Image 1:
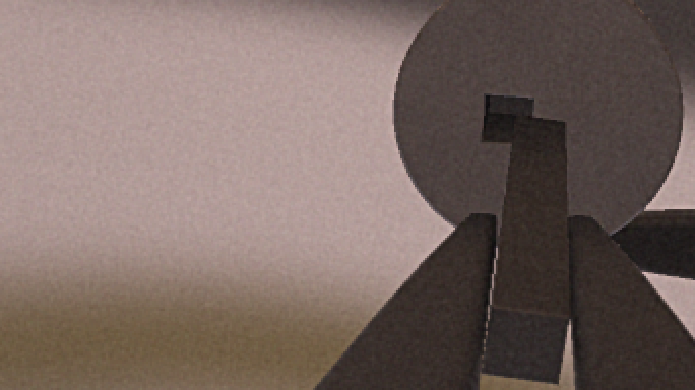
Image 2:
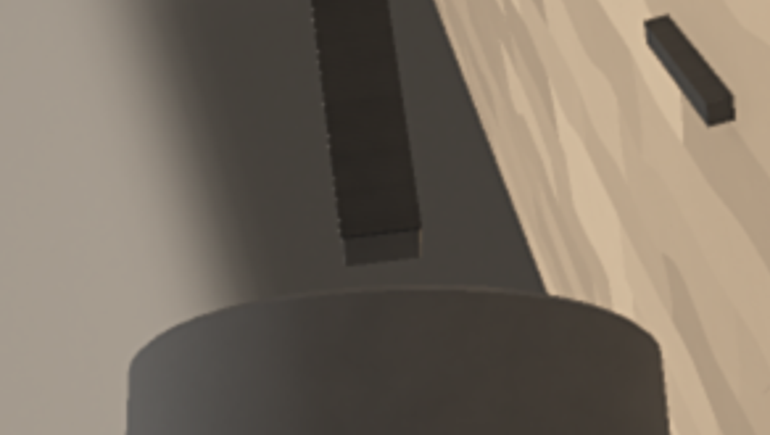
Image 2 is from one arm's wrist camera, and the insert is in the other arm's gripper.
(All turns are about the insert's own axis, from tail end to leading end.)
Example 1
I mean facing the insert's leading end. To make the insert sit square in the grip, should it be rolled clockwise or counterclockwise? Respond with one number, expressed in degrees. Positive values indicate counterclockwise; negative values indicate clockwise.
-7
